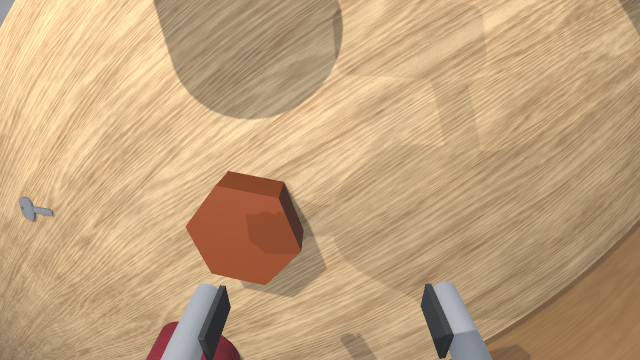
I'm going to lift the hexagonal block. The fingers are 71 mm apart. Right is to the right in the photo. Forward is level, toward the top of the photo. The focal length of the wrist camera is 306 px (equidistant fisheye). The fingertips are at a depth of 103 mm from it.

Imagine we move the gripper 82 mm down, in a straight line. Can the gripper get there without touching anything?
No
